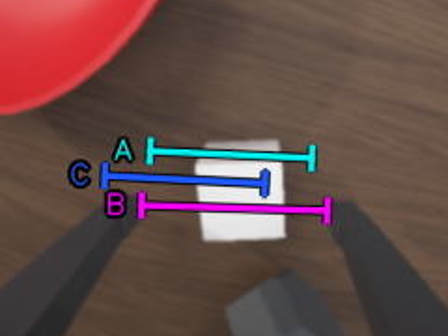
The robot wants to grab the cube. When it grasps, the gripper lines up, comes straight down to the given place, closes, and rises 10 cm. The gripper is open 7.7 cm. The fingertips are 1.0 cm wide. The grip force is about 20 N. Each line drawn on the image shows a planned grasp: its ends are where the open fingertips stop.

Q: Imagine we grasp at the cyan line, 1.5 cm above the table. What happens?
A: It's held firmly, and lifts cleanly.
